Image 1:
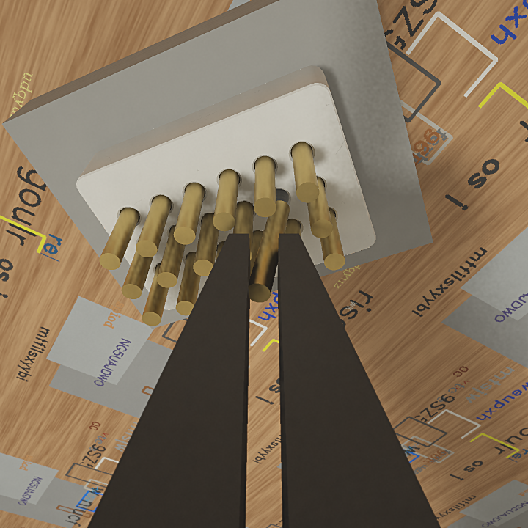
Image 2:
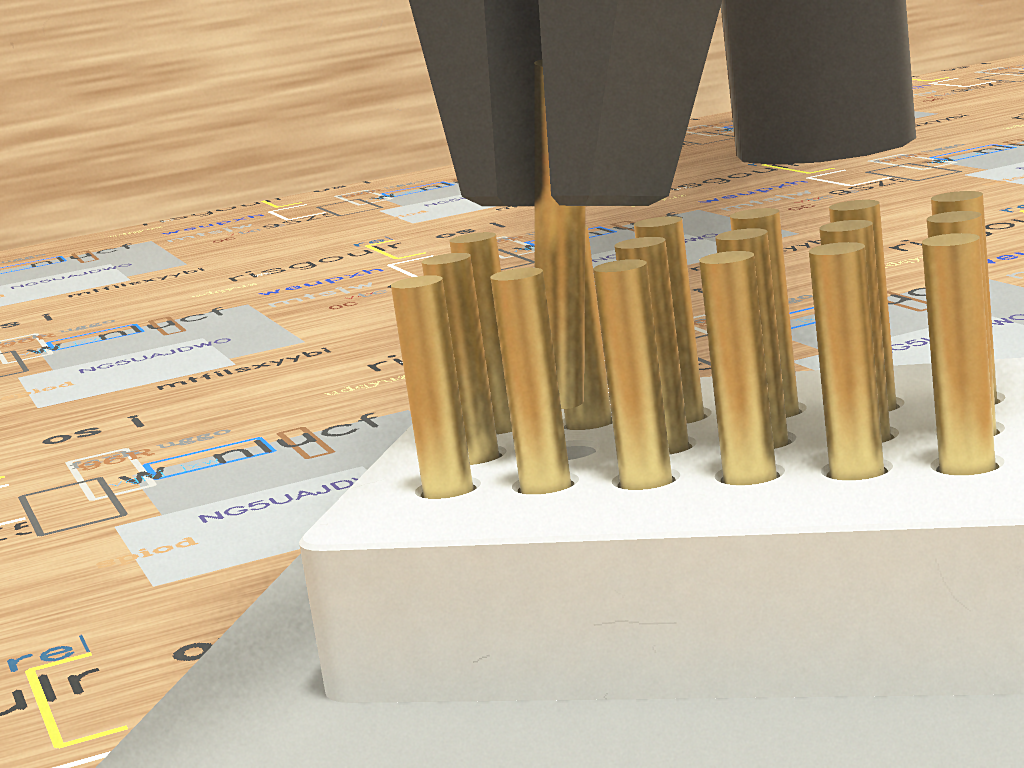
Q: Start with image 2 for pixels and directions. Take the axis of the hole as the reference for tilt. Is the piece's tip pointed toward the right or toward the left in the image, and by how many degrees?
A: Toward the left, 7°

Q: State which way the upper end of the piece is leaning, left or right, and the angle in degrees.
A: Right, 7 degrees

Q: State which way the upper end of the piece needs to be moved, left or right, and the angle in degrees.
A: Left, 7 degrees

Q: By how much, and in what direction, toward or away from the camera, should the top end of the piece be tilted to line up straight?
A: 5° away from the camera
